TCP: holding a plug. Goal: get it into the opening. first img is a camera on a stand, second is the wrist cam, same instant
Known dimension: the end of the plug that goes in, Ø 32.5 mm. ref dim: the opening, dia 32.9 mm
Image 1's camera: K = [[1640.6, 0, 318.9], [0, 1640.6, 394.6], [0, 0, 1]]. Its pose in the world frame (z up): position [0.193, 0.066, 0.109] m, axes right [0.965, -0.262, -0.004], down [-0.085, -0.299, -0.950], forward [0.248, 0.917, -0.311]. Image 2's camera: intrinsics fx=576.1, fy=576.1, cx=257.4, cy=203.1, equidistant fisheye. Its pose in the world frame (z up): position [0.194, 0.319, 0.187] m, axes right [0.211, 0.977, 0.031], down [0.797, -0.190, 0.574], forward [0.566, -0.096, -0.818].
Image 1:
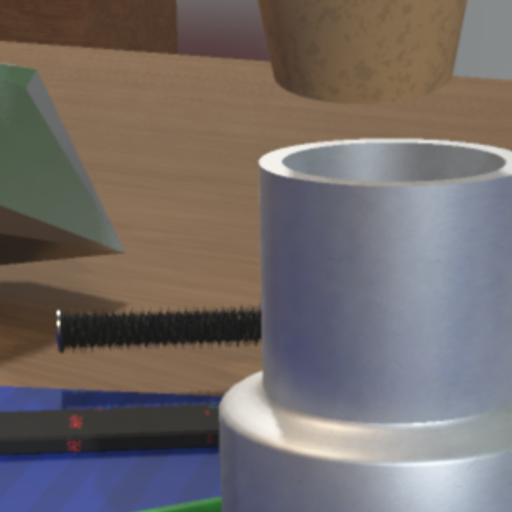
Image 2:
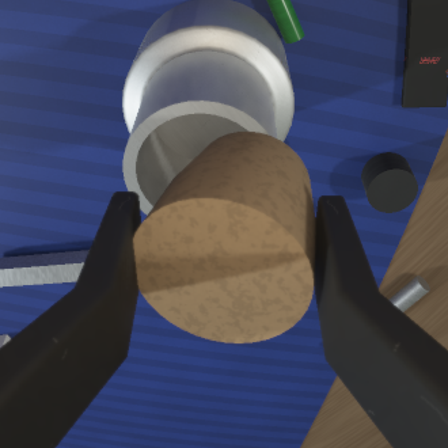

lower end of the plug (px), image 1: [363, 73]
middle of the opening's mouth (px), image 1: [393, 160]
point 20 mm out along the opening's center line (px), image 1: [395, 20]
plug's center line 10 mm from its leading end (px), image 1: [362, 8]
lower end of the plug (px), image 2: [251, 184]
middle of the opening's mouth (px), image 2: [201, 173]
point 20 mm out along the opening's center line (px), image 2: [196, 221]
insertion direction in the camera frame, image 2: [-0.03, -0.57, 0.82]
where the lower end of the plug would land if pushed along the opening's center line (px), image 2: [250, 159]
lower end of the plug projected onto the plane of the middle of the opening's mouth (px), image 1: [362, 147]
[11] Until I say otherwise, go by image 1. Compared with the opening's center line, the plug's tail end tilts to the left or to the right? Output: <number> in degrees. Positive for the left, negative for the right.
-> 1
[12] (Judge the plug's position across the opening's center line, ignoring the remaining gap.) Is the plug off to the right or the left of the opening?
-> It's off to the left.
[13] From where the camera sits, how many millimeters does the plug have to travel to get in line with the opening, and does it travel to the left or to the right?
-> 4.6 mm, to the right
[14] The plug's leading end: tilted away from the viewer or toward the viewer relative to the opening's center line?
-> away
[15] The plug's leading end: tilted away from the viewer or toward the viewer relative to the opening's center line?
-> away
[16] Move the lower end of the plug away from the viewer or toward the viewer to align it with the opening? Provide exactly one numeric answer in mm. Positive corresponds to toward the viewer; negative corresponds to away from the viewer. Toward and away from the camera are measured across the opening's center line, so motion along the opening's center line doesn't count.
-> 11.9
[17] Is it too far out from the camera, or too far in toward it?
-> Too far out from the camera, 11.9 mm.
